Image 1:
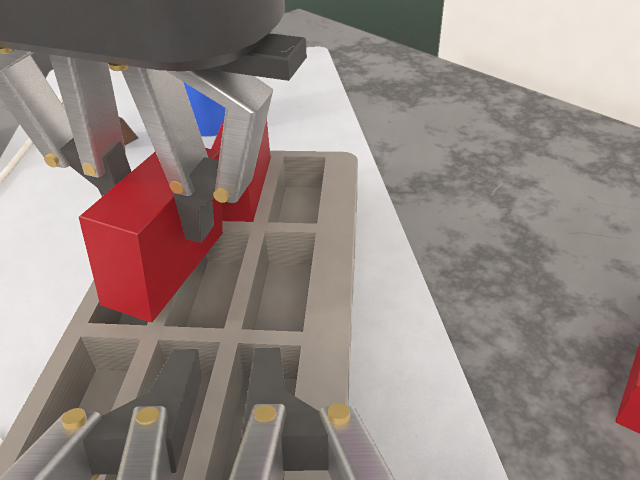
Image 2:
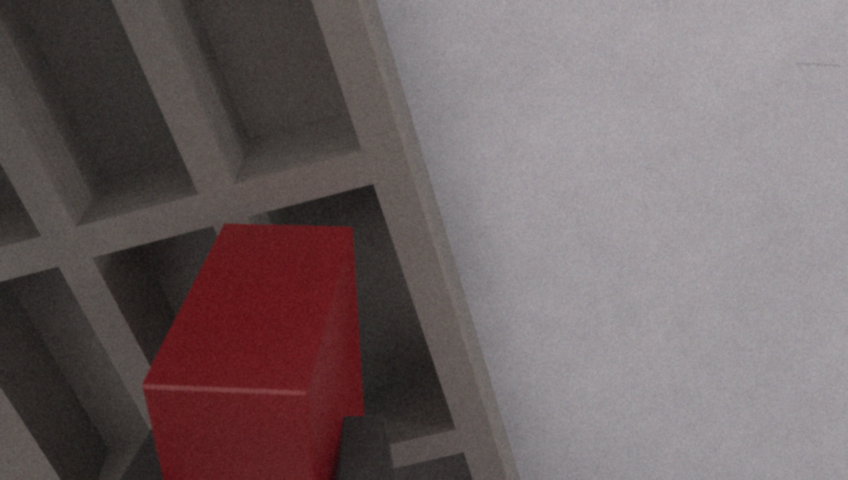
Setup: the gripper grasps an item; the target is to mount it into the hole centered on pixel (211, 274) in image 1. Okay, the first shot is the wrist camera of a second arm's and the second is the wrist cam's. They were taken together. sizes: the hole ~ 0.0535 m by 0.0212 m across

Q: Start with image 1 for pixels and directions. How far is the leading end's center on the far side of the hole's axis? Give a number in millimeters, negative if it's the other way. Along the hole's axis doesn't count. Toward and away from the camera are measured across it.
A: 6.8

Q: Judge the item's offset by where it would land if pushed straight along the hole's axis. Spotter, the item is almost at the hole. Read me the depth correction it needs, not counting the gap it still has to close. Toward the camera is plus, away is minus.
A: +6.8 mm

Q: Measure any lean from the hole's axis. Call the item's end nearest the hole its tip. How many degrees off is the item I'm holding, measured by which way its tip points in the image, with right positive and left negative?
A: -6°

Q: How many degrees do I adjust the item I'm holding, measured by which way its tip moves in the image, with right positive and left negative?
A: 6°

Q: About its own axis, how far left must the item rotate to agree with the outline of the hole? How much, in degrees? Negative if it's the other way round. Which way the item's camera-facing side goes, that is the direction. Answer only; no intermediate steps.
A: -15

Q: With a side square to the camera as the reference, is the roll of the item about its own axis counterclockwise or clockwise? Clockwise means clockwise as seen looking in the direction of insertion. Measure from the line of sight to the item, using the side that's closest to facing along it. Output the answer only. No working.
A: Clockwise

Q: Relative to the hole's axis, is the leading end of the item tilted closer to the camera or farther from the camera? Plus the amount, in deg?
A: Farther, 2°

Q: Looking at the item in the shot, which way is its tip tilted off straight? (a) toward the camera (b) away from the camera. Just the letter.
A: b

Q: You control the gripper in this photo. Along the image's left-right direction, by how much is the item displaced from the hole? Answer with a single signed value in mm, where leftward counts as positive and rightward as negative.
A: +15.4 mm

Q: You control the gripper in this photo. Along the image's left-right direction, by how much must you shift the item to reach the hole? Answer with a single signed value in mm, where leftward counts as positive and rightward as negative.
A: -15.4 mm
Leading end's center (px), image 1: (166, 266)
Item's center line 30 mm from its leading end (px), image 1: (158, 203)
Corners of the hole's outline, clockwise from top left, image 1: (200, 229), (250, 230), (224, 328), (163, 326)
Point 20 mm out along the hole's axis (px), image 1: (202, 233)
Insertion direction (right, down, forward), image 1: [0.03, 0.77, 0.64]
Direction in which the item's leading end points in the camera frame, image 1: [-0.08, 0.76, 0.64]
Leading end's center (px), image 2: (302, 355)
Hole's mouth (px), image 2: (213, 366)
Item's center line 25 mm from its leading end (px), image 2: (270, 460)
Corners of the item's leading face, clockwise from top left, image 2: (224, 222), (352, 225), (367, 467), (259, 462)
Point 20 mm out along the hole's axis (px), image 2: (192, 444)
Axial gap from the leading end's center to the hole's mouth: 2.9 mm
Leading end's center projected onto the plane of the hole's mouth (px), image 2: (303, 345)
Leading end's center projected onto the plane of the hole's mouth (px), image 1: (168, 272)
